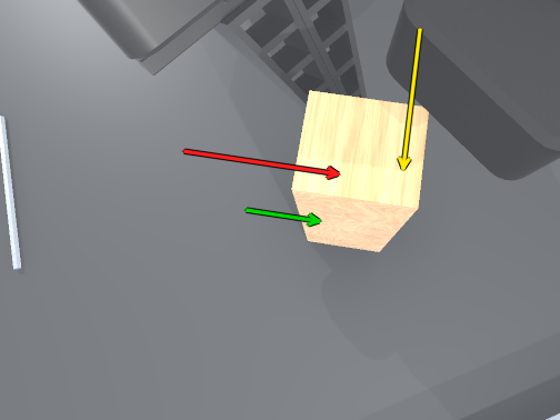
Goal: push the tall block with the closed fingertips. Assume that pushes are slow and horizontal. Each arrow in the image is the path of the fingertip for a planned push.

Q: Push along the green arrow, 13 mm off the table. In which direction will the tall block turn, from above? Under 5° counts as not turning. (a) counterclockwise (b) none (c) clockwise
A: a
